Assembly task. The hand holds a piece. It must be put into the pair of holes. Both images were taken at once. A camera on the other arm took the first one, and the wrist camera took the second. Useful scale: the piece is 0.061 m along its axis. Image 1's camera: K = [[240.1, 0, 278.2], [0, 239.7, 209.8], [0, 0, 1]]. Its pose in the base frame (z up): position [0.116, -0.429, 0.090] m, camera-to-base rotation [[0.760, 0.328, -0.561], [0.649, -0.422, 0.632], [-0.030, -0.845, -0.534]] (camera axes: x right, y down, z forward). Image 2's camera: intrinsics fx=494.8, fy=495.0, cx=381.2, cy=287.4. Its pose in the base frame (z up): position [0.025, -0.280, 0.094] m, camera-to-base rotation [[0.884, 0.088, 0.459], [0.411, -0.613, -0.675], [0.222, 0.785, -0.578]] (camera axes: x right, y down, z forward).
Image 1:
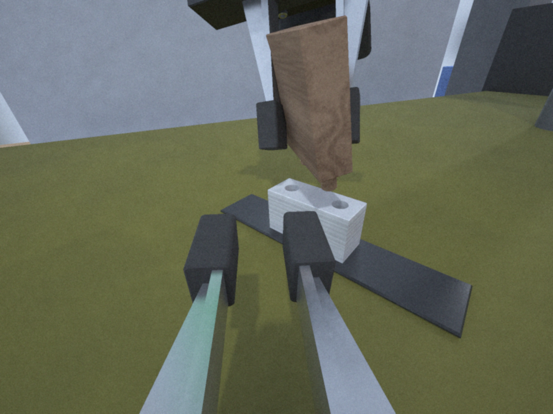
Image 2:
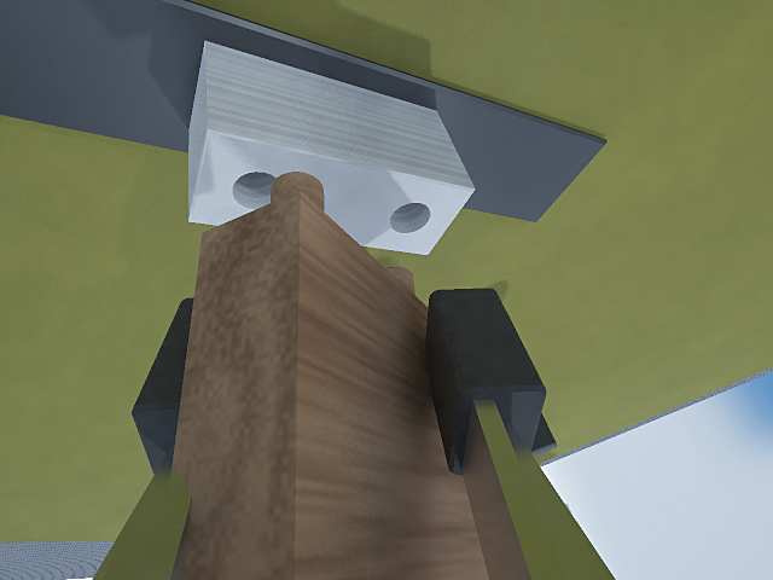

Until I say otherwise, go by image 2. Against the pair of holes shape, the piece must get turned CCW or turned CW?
CCW
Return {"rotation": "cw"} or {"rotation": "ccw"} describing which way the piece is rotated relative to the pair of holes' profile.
{"rotation": "cw"}
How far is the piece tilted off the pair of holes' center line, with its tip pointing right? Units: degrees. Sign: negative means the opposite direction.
10
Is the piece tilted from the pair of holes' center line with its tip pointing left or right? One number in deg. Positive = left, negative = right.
-10
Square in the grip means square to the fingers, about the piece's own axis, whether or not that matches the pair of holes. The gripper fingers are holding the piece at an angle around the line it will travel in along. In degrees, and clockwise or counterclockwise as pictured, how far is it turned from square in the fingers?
31 degrees, counterclockwise
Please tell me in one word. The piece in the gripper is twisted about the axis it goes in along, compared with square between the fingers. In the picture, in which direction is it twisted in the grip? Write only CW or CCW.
CCW
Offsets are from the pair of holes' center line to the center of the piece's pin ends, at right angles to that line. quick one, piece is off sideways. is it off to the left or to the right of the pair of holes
to the right
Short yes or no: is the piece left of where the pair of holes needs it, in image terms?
No
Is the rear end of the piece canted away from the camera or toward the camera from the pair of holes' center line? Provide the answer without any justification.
Away
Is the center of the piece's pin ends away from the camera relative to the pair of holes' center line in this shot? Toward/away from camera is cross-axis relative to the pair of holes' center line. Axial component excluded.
No
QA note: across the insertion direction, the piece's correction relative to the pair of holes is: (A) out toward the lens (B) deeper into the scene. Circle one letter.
B
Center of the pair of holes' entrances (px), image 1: (314, 195)
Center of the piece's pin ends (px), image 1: (317, 174)
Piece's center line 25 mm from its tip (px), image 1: (310, 125)
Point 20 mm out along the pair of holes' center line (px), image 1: (316, 159)
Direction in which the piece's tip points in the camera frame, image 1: [0.21, 0.77, 0.59]
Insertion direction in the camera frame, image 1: [0.03, 0.84, 0.53]
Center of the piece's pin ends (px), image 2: (352, 237)
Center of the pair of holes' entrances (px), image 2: (339, 205)
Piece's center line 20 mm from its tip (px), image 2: (358, 352)
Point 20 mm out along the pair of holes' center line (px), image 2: (361, 293)
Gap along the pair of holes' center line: 10.9 mm
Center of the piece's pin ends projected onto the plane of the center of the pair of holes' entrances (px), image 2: (341, 192)
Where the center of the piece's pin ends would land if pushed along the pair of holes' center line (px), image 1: (316, 192)
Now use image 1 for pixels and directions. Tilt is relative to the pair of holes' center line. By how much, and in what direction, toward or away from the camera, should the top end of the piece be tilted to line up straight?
7° away from the camera
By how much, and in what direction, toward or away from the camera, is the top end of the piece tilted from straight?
7° toward the camera
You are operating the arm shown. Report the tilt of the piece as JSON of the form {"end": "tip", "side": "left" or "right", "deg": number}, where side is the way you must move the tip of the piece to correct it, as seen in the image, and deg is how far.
{"end": "tip", "side": "left", "deg": 10}
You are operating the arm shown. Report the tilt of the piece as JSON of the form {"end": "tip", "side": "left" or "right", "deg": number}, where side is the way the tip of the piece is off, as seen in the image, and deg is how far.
{"end": "tip", "side": "right", "deg": 10}
